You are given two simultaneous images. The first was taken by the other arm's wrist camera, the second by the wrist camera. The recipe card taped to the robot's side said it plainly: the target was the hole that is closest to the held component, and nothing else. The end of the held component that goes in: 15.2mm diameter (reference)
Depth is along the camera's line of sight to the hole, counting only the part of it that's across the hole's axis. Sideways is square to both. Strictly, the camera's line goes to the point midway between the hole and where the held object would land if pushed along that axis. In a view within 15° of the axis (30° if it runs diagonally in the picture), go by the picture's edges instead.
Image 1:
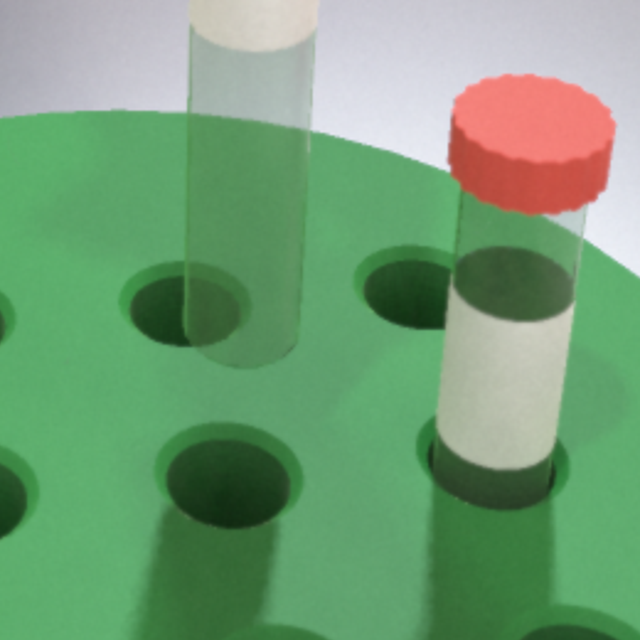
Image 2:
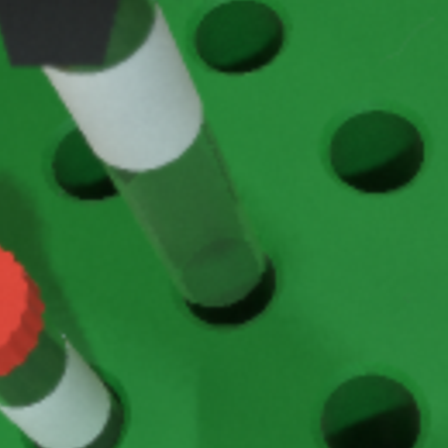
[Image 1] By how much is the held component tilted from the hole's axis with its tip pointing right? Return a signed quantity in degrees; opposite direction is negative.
0
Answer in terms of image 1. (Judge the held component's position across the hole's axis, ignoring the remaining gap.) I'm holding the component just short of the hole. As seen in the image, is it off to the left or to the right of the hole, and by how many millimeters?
To the right, 1.1 mm
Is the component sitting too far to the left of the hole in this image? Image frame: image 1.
No
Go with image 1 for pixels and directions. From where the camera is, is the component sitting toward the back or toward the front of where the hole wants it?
back
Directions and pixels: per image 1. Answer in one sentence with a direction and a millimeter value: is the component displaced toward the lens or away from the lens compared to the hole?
It is displaced 6.3 mm away from the lens.
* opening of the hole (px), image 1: [228, 473]
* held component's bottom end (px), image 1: [241, 333]
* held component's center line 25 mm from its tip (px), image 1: [246, 182]
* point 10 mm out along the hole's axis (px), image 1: [229, 419]
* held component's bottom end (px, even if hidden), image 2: [218, 265]
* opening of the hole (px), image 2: [226, 278]
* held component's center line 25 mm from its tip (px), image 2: [184, 198]
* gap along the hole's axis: 19.6 mm
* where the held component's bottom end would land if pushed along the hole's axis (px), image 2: [239, 309]
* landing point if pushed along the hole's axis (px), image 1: [237, 441]
